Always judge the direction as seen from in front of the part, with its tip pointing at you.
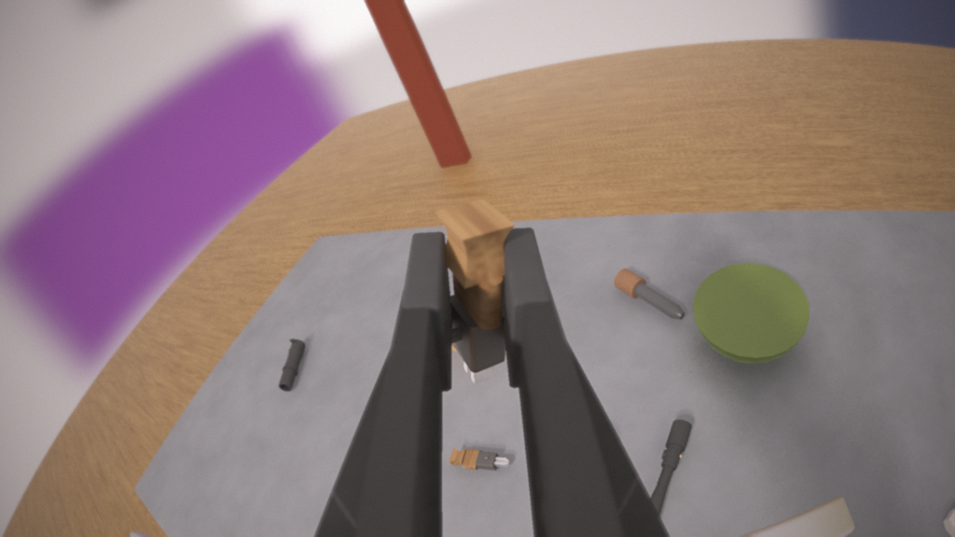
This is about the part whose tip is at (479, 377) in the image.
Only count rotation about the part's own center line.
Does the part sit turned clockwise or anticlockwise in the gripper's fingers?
Clockwise
